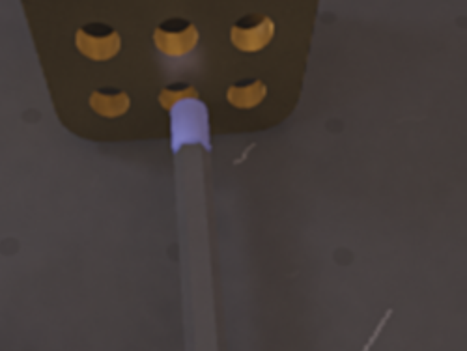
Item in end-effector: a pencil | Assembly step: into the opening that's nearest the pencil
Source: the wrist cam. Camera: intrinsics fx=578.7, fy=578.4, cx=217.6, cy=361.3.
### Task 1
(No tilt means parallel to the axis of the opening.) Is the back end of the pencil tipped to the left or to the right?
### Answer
left
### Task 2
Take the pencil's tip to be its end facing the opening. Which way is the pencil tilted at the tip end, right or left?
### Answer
Right
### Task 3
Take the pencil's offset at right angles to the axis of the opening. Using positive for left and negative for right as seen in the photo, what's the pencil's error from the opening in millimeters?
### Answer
-2.2 mm
